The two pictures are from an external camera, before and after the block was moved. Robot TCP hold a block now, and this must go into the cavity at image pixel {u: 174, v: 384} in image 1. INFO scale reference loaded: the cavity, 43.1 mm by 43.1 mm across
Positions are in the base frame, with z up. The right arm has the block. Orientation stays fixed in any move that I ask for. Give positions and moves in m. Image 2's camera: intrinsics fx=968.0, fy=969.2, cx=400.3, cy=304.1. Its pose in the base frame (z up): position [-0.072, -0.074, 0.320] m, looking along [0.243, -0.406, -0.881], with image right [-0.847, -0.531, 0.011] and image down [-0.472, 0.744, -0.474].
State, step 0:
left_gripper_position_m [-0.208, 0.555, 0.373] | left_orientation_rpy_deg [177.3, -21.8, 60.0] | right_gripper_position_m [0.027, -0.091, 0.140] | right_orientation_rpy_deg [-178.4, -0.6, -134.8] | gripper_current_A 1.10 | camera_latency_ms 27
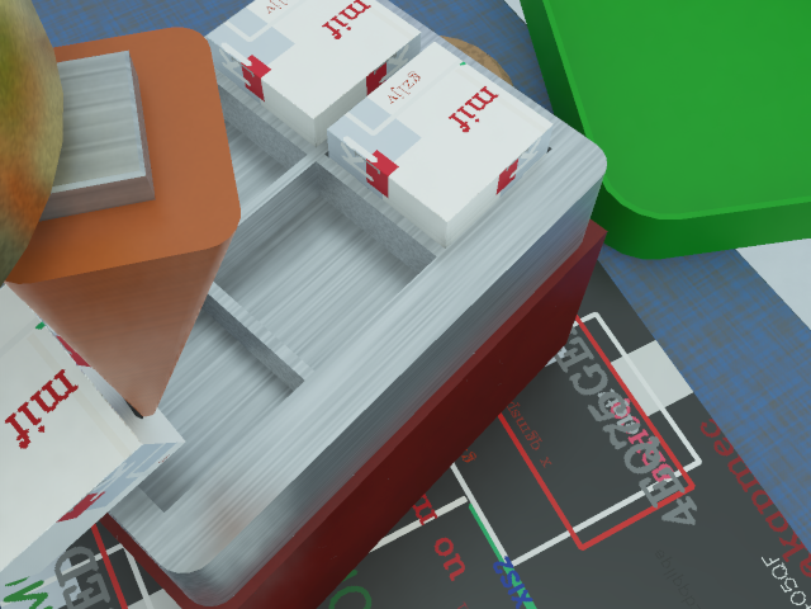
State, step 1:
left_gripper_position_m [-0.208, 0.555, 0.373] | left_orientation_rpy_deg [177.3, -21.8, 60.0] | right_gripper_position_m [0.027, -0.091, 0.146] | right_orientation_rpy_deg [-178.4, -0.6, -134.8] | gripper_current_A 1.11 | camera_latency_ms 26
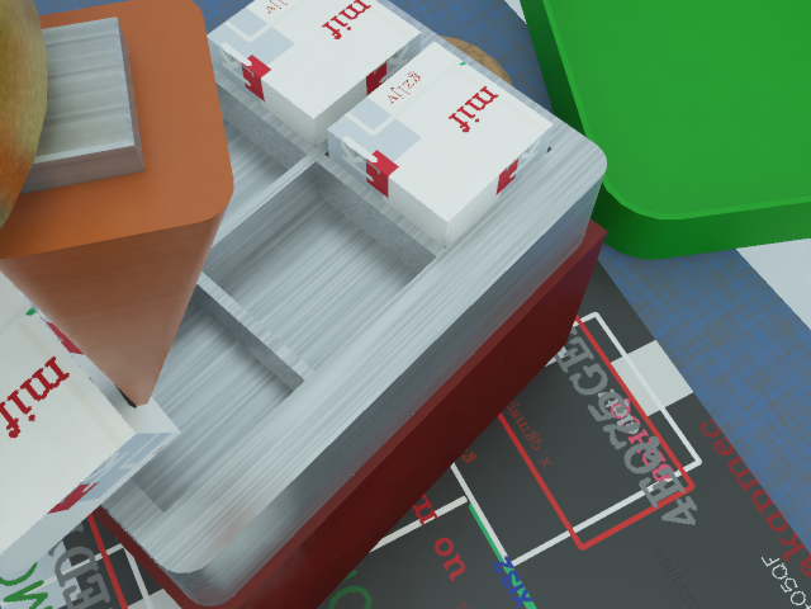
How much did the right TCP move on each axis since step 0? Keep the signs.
[0.000, 0.000, 0.006]

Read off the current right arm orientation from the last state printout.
[-178.4, -0.6, -134.8]

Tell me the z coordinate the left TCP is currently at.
0.373 m

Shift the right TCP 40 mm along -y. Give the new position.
[0.027, -0.131, 0.146]
